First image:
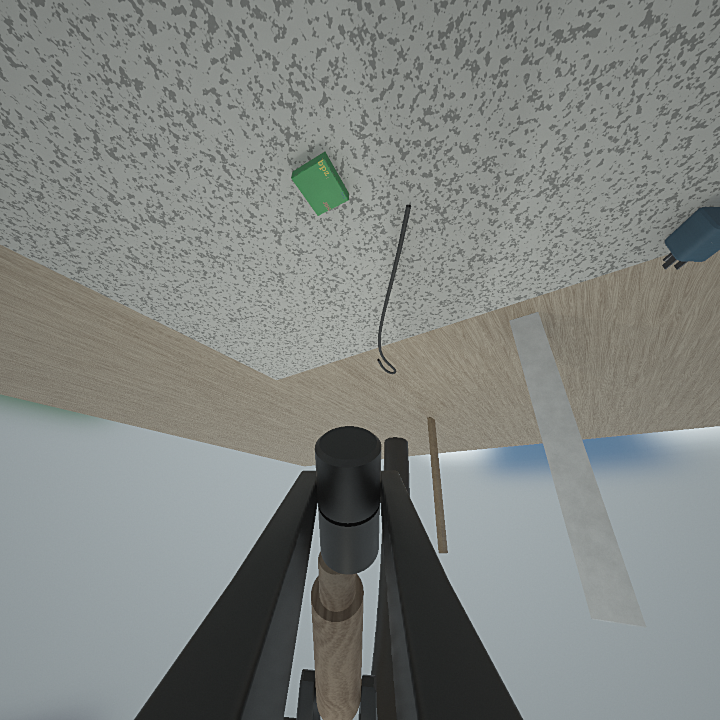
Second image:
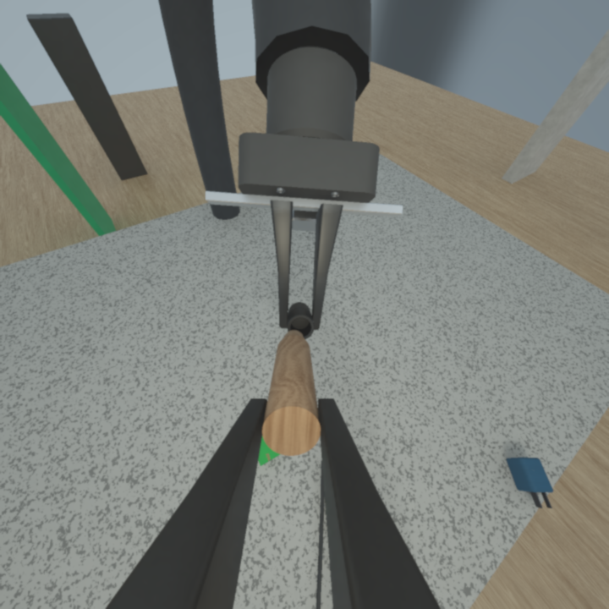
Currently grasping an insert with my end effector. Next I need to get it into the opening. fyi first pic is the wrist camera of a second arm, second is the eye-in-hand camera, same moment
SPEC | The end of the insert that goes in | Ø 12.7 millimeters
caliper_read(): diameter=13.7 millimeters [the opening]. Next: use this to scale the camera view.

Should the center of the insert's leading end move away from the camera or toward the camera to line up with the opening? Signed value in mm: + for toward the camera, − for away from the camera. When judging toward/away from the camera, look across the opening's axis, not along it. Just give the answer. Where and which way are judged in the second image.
+3.8

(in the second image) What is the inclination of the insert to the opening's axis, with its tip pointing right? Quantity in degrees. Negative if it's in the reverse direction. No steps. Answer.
+1

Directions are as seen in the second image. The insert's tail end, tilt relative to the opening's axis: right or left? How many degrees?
1 deg left

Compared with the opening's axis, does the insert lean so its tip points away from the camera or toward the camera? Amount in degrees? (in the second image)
0 deg

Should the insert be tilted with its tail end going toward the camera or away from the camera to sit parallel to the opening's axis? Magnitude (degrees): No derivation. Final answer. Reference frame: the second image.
0 deg
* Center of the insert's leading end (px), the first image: (337,556)
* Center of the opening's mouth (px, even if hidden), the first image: (349,546)
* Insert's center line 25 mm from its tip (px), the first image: (337,607)
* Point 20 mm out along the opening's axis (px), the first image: (350,591)
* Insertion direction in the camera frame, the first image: [0.00, -0.95, -0.31]
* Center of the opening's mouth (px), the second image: (300,327)
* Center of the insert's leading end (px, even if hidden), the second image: (293,339)
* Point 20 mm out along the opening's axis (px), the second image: (302,339)
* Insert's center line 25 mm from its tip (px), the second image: (293,357)
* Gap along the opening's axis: 10.0 mm
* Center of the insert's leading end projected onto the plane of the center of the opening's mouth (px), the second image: (293,333)
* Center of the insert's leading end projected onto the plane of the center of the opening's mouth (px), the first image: (336,533)

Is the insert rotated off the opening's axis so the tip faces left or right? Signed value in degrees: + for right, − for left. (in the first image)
+1

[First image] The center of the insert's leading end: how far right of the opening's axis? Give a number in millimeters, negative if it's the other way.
-4.2

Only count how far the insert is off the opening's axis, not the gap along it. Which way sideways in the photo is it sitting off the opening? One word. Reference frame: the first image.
left
